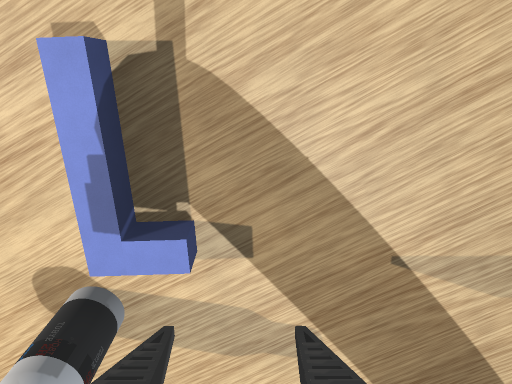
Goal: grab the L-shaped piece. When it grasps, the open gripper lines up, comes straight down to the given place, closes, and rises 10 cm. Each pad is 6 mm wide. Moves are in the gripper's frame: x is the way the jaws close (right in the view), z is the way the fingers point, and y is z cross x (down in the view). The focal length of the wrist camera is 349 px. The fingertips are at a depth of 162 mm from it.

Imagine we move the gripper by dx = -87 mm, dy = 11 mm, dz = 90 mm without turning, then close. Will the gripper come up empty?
Yes
